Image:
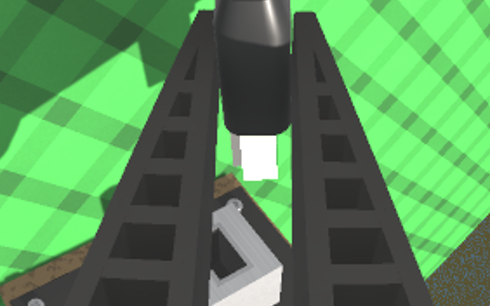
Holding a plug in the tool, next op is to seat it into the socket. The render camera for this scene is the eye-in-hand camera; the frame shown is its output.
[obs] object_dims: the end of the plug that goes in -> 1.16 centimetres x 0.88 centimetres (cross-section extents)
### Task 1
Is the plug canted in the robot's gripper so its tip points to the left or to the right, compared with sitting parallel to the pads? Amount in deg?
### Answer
3° right

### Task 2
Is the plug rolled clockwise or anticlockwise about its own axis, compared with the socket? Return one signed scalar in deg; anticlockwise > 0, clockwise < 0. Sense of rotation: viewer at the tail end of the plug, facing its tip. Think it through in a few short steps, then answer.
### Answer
Across its tip, its midline runs from (239, 157) to (282, 156)
Matched to the socket, that would run from (242, 167) to (278, 147)
So it's rolled about 35° clockwise
=> -35

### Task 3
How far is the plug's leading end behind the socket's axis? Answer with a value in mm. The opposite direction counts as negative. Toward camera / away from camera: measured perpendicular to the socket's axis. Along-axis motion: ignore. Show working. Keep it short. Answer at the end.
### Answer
Tip at (260, 157), socket at (219, 253)
Gap along the axis ≈ 27.3 mm
Pushed straight in, it lands at (258, 230)
Its miss has a component of 22.8 px away from the viewer
Scale that way ≈ 3.62 px/mm
Offset = 22.8 / 3.62 = 6.3 mm
=> 6.3

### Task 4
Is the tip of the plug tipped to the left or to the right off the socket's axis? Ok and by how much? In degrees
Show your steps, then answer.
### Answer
Tip at (260, 157)
30 mm back along its center line: (254, 53)
If it were straight, that would be at (264, 48)
The difference has a component of 9.5 px to the left
At about 5.72 px/mm, that's 9.5 / 5.72 = 1.7 mm
Its tail end leans asin(1.7 / 30) = 3° that way, so its tip points to the right
=> 3° right

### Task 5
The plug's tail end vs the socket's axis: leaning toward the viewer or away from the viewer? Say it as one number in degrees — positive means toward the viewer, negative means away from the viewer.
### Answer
2

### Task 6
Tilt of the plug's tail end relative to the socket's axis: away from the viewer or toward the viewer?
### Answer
toward

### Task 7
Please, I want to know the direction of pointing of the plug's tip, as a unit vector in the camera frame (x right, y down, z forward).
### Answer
[0.03, 0.69, 0.72]

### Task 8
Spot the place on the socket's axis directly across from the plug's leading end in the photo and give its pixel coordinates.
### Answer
(215, 181)
